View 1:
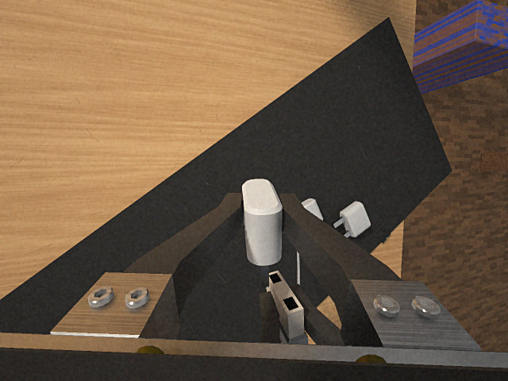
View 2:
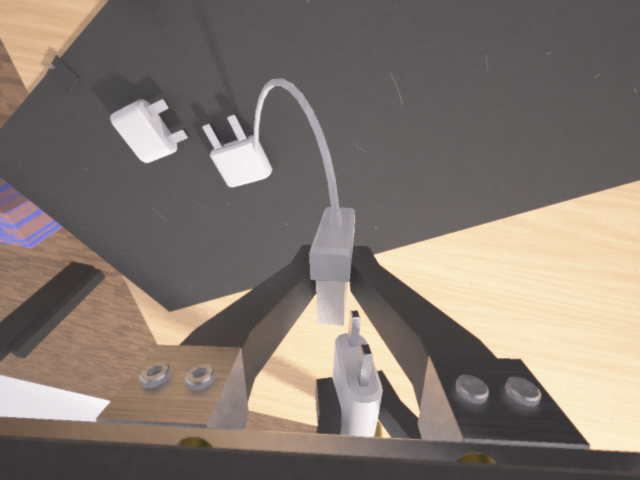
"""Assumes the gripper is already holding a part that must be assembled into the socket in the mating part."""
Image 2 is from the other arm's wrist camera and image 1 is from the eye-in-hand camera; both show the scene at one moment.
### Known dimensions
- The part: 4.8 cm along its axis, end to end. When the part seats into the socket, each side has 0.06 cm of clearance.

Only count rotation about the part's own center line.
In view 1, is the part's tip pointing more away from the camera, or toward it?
Away

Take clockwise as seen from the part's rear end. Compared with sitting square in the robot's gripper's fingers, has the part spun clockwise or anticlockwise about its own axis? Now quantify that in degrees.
7 deg anticlockwise

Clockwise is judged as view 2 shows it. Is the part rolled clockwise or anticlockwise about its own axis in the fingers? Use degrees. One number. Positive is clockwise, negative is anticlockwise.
7
